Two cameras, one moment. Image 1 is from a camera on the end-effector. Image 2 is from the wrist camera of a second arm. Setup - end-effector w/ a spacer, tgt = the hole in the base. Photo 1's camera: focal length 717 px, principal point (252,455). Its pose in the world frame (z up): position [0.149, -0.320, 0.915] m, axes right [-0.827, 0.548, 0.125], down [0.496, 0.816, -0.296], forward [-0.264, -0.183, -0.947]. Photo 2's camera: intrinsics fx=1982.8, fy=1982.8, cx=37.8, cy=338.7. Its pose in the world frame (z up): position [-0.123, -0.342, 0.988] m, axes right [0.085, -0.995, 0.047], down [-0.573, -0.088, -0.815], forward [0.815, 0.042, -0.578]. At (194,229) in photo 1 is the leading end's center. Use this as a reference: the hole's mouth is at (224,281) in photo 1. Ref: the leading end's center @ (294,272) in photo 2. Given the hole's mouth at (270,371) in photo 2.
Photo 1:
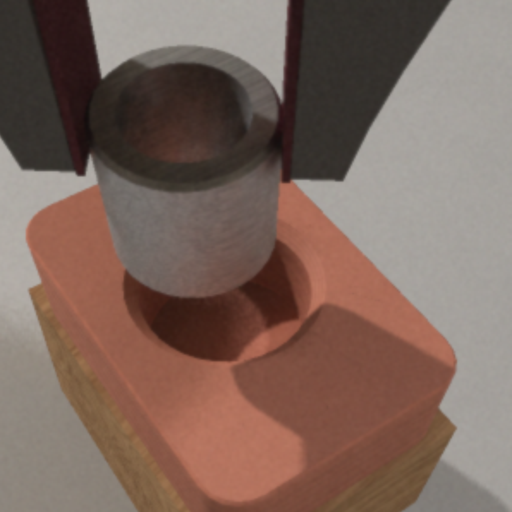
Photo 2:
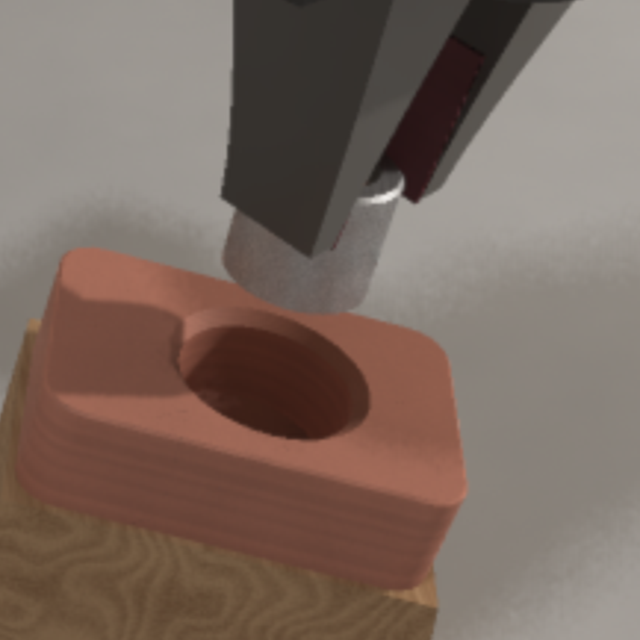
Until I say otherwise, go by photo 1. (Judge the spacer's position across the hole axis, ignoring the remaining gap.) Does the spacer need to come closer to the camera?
No.
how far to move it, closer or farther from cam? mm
farther, 3.3 mm
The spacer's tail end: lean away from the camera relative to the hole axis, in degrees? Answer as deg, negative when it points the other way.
-4
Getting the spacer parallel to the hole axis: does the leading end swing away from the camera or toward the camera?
toward
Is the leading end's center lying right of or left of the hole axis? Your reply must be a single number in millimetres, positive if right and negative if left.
-3.8
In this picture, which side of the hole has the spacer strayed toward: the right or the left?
It has strayed toward the left.
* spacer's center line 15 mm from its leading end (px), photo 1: (186,137)
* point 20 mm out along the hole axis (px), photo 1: (221,174)
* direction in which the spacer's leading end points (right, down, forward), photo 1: [-0.01, 0.39, 0.92]
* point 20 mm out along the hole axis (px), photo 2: (315,260)
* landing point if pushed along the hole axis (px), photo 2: (263,349)
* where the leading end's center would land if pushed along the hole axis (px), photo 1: (200,299)
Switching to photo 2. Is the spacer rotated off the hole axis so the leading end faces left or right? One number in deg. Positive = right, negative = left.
4
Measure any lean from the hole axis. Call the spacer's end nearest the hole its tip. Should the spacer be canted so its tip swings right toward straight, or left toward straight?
Left
